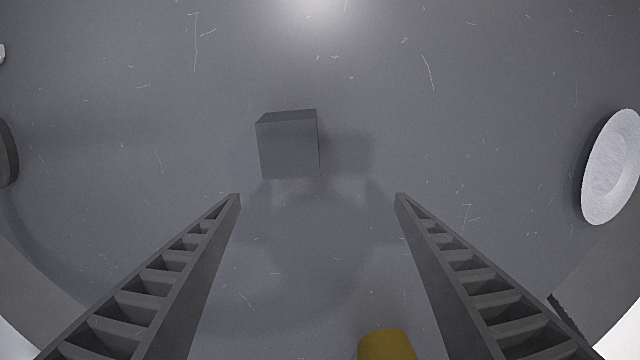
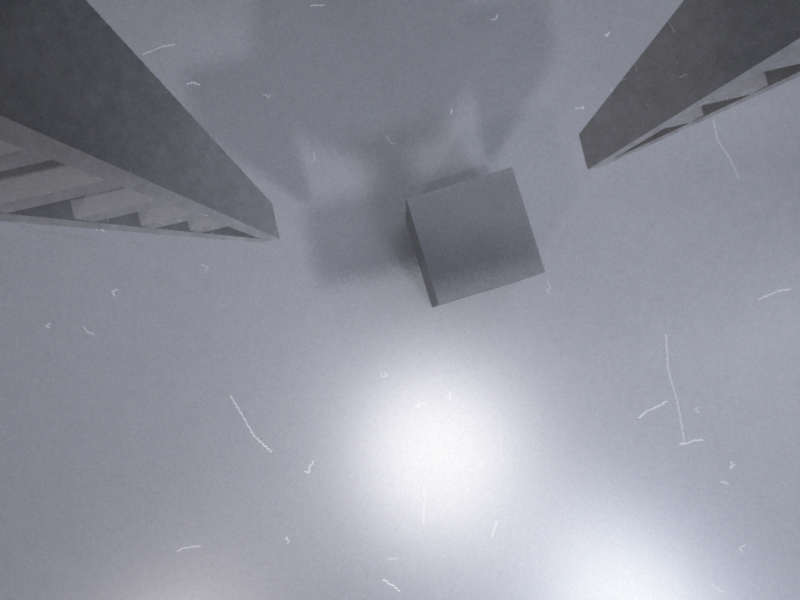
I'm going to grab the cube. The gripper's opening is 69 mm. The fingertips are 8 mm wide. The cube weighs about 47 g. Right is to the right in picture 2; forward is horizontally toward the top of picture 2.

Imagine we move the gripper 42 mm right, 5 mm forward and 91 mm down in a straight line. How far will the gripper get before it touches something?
About 80 mm
